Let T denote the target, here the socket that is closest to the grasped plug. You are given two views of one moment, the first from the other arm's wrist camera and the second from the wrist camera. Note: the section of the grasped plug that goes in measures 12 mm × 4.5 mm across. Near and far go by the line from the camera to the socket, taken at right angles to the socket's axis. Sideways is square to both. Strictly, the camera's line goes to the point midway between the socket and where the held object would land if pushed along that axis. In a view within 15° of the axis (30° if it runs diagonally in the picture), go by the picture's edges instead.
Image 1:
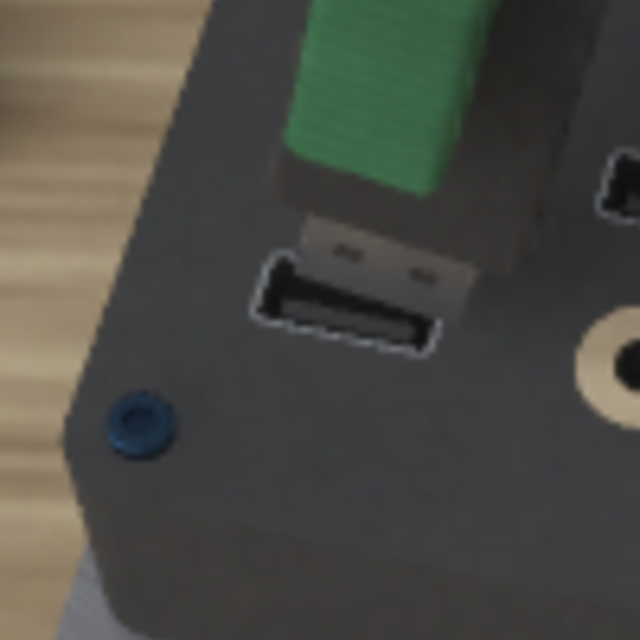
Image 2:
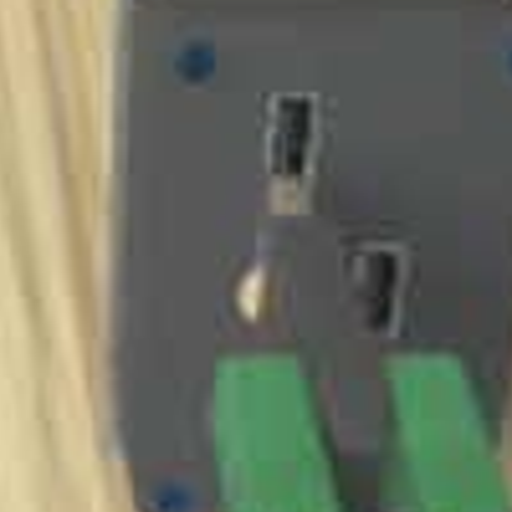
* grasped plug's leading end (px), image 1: x=386, y=274
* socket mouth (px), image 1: x=350, y=303
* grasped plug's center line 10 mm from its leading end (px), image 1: x=403, y=207
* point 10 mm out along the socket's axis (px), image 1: x=338, y=231
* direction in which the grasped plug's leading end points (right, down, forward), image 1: [-0.22, 0.38, 0.90]
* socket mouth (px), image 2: x=291, y=144
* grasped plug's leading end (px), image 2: x=278, y=215
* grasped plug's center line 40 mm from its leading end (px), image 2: x=337, y=432
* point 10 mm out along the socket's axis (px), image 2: x=307, y=173
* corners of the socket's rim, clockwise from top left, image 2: x=275, y=98, x=315, y=97, x=306, y=189, x=267, y=190
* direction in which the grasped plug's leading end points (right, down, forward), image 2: [-0.03, -0.67, 0.74]
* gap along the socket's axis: 12.1 mm
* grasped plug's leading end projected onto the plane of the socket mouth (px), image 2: x=260, y=178
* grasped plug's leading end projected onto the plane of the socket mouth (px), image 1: x=398, y=361
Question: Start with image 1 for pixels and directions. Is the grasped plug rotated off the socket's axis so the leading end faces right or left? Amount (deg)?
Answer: left, 10.2 deg
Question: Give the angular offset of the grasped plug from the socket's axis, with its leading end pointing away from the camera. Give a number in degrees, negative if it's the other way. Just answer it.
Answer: 5.3
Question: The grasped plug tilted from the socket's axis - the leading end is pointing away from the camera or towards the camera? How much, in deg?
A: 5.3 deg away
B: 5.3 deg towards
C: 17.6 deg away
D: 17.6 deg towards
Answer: A
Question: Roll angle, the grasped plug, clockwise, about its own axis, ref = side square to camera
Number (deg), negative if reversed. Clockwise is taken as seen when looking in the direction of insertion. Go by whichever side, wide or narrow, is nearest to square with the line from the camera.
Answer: 3.4
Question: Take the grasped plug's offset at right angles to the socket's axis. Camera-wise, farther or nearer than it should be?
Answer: Nearer
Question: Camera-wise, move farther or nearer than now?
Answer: Farther
